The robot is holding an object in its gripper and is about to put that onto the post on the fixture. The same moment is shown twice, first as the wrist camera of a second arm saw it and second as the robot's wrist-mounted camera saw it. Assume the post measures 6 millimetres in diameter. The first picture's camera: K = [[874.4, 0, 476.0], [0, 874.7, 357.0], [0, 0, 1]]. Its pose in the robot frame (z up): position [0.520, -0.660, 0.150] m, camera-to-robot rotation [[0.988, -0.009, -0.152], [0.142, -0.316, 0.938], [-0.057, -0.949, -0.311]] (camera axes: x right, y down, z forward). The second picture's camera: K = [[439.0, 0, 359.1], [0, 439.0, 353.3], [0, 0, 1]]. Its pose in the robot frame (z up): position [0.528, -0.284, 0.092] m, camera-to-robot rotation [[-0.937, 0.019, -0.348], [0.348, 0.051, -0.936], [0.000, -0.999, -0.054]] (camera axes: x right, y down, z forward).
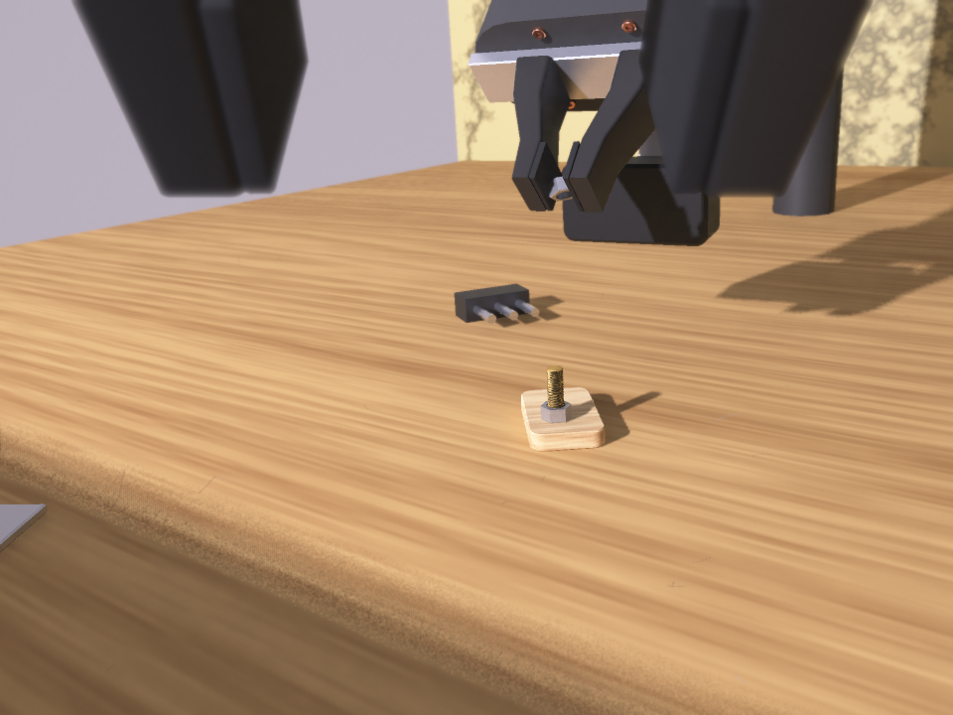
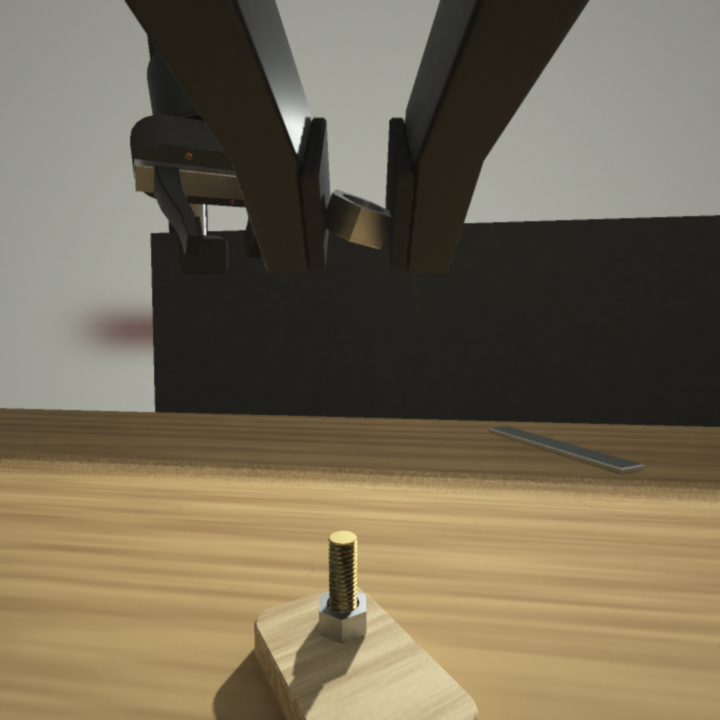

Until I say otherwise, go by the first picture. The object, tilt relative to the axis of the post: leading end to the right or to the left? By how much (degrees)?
10 degrees right
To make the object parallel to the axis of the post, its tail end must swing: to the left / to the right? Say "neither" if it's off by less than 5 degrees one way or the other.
Right
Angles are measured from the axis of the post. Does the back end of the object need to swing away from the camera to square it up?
No
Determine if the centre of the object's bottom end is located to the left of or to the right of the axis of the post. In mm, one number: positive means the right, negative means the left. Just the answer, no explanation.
5
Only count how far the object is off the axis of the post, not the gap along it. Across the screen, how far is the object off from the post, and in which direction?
5 mm to the right
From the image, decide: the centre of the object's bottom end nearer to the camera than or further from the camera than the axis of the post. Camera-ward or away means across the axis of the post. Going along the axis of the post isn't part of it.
Further
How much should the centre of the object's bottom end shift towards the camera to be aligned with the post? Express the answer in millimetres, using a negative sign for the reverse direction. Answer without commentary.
18
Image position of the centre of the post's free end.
[554, 367]
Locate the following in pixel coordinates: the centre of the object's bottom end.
[565, 195]
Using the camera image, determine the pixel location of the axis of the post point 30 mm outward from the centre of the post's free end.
[552, 284]
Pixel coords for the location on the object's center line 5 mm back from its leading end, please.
[562, 182]
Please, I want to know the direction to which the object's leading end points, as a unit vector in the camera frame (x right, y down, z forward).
[0.18, 0.96, -0.22]
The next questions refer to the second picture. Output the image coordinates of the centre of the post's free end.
[342, 537]
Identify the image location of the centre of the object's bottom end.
[352, 234]
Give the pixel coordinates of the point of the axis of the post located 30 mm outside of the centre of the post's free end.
[342, 392]
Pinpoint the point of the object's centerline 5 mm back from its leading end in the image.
[363, 203]
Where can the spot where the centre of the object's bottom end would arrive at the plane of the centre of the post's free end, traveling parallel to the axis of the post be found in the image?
[352, 590]
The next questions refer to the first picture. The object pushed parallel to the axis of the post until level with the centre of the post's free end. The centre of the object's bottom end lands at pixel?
[569, 351]
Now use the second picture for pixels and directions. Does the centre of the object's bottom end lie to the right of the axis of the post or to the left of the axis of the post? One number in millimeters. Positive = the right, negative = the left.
2
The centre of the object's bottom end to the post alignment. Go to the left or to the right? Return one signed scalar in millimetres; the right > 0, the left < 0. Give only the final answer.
-2
